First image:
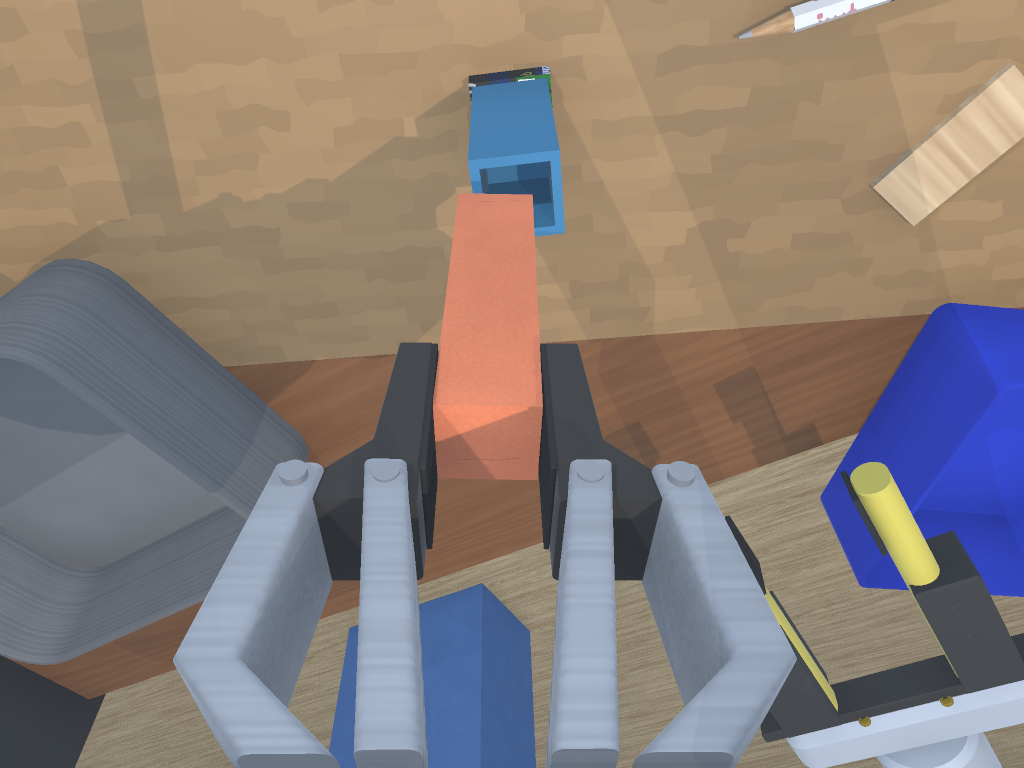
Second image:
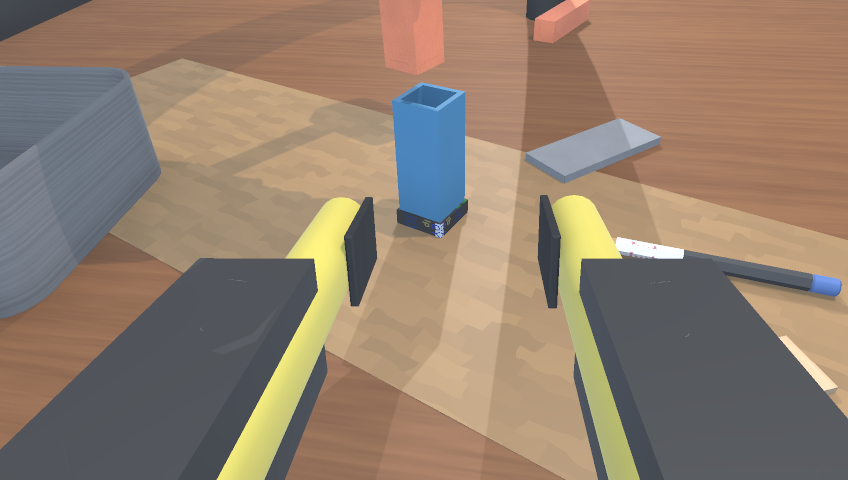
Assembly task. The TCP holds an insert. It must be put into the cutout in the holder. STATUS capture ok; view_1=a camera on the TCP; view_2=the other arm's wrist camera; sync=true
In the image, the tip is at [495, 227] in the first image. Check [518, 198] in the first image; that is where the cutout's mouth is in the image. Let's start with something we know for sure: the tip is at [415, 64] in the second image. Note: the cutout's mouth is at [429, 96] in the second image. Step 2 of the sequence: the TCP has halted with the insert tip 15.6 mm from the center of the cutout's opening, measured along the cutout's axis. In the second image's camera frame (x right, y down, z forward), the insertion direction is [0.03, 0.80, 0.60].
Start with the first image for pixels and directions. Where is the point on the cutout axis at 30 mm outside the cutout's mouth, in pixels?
[521, 246]

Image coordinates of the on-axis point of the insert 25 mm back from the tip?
[493, 273]

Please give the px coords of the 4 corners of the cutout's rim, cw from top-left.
[479, 169], [550, 160], [555, 225], [488, 233]

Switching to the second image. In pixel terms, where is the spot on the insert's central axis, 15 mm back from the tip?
[412, 34]

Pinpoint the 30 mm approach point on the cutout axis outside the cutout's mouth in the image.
[427, 37]

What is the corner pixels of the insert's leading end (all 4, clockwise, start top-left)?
[385, 67], [413, 54], [444, 61], [417, 75]

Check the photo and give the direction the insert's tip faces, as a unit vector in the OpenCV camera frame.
[0.06, 0.80, 0.59]

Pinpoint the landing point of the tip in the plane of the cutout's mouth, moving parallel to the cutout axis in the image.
[416, 93]

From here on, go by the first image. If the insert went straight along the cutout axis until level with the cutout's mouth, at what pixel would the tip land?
[495, 203]

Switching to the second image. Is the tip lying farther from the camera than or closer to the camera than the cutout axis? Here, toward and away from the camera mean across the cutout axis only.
farther

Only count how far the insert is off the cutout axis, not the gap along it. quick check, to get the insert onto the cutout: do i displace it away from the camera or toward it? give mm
toward the camera, 3.4 mm

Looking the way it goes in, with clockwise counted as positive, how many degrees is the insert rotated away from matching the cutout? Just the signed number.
+7

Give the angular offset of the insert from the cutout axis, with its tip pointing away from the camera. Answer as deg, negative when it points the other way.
0

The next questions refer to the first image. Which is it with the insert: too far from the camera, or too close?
Too far from the camera, 1.3 mm.
